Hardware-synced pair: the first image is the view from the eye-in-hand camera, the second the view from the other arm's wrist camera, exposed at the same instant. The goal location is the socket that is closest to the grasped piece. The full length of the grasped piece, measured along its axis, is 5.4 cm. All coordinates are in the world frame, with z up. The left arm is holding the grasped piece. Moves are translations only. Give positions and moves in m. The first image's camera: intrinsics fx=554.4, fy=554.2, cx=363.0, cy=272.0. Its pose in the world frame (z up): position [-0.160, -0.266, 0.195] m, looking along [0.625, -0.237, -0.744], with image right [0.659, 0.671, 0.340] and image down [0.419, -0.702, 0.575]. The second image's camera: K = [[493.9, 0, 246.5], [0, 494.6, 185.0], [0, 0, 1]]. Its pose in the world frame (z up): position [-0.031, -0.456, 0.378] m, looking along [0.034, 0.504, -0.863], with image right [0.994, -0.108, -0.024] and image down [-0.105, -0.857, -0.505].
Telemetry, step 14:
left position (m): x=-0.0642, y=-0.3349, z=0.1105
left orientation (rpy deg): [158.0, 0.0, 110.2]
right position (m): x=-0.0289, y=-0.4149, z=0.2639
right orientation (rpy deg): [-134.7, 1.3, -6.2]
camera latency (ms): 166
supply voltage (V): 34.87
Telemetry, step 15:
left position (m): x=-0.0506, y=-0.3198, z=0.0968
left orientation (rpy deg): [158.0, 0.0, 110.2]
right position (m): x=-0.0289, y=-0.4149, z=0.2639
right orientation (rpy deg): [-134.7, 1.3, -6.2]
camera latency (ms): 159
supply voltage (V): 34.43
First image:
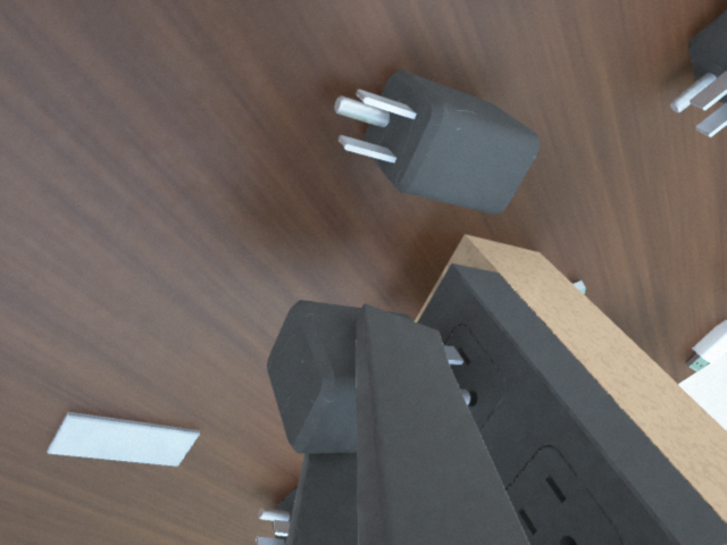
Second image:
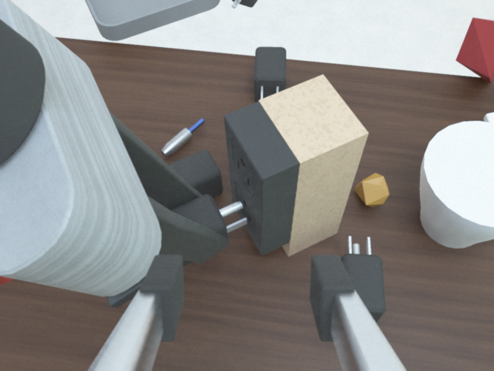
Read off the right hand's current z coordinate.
0.2639
